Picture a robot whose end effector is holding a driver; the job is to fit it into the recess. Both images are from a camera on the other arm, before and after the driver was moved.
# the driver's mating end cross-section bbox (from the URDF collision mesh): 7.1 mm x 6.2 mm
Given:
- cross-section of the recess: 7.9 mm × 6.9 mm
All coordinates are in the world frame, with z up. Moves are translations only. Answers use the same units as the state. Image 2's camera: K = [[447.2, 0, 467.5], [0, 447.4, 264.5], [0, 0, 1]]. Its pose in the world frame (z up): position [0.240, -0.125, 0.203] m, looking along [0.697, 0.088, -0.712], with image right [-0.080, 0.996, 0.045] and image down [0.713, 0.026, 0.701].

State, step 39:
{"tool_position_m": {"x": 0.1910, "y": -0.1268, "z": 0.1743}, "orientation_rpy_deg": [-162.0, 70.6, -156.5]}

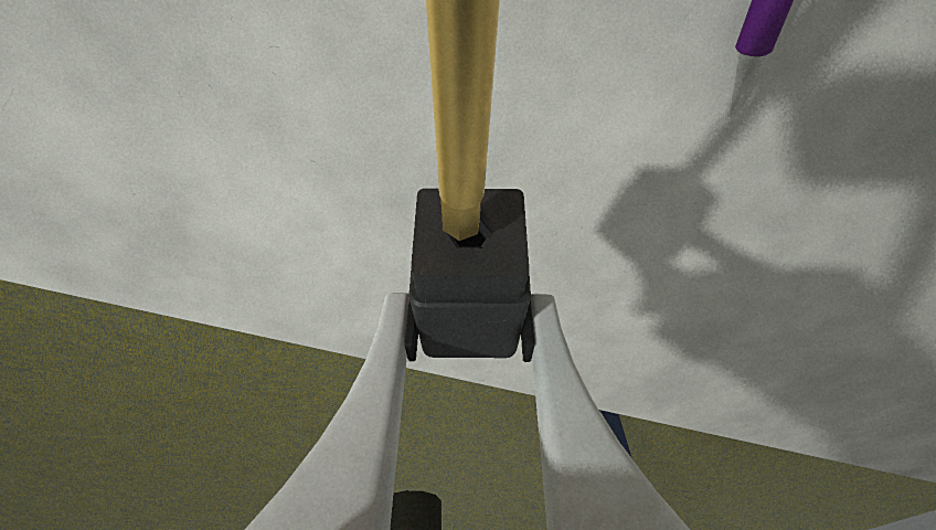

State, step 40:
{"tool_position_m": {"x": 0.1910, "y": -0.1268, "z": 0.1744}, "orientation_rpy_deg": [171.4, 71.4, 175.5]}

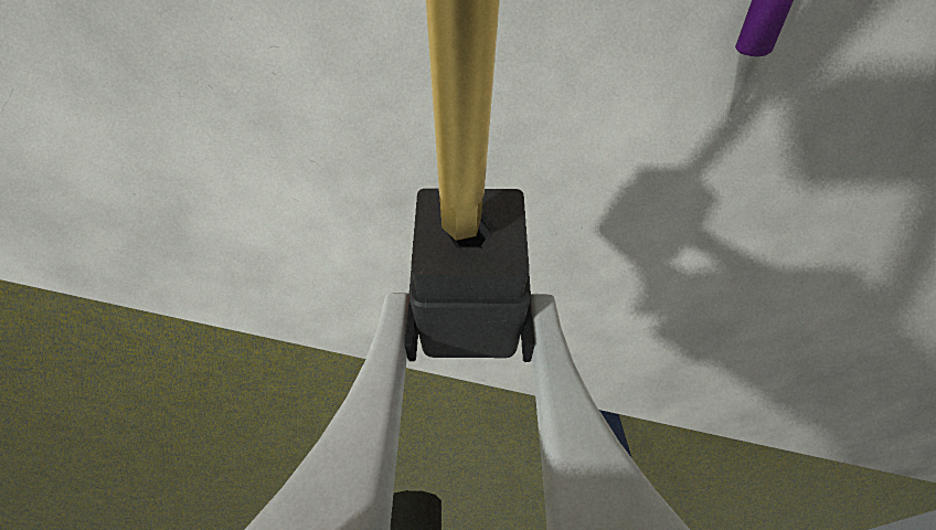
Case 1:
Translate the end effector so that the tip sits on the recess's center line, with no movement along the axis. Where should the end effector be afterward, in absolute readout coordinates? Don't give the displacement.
{"x": 0.1903, "y": -0.1252, "z": 0.1724}

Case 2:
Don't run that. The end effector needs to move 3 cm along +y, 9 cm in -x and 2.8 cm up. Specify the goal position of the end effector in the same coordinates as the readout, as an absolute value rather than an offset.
{"x": 0.1010, "y": -0.0968, "z": 0.2024}

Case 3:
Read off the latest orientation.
[171.4, 71.4, 175.5]

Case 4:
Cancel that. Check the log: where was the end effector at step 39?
{"x": 0.1910, "y": -0.1268, "z": 0.1743}

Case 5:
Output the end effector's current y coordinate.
-0.1268
